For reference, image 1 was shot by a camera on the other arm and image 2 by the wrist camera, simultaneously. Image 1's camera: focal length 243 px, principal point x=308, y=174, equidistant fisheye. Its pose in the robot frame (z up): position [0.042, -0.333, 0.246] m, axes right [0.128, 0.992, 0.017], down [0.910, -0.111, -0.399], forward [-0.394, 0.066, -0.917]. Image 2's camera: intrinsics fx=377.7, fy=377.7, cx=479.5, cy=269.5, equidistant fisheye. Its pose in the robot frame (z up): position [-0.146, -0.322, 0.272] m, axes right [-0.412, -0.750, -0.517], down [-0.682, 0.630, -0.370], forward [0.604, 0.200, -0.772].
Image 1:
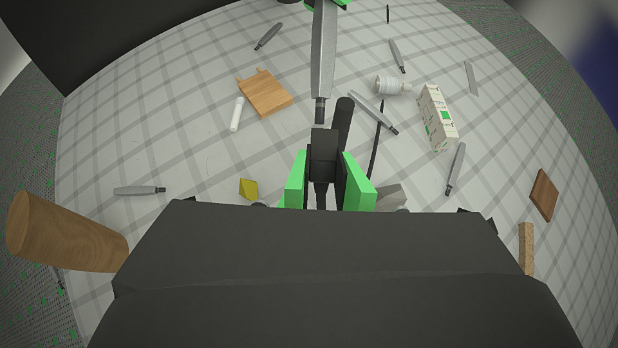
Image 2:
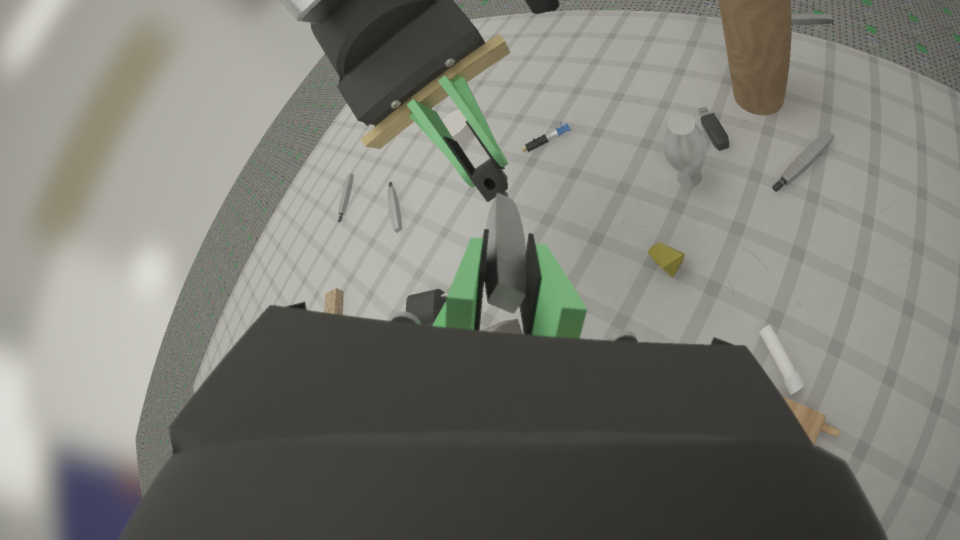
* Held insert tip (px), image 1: x=319, y=124
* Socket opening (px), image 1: x=324, y=128
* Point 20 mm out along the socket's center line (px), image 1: x=326, y=85
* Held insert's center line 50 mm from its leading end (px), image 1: x=324, y=30
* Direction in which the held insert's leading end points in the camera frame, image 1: [-0.06, 0.99, 0.13]
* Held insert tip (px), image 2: x=502, y=194
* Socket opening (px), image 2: x=489, y=184
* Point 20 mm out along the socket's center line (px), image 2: x=488, y=195
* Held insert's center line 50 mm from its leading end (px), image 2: x=504, y=239
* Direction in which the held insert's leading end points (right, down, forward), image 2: [0.04, -0.48, 0.88]
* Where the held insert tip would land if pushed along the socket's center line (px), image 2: x=502, y=193
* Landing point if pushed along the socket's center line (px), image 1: x=318, y=128

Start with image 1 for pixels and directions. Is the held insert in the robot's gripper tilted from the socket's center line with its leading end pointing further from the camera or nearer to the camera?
Nearer

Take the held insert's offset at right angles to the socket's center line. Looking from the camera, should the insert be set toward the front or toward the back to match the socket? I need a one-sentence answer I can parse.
It should be set toward the front.

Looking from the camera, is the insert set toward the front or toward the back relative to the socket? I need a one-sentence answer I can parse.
It is set toward the back.

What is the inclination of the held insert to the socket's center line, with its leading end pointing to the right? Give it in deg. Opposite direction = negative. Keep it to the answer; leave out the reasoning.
0

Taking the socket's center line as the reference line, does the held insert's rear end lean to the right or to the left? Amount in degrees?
0°

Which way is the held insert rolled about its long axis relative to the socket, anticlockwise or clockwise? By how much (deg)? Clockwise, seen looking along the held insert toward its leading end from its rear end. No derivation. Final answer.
Anticlockwise, 29°

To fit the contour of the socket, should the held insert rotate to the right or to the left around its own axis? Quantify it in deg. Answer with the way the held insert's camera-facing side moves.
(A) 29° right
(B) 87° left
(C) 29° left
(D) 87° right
C

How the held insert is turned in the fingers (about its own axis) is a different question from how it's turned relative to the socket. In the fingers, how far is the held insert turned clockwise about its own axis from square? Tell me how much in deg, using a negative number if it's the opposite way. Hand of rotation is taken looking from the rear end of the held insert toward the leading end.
21

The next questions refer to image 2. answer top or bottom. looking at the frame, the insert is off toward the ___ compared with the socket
bottom
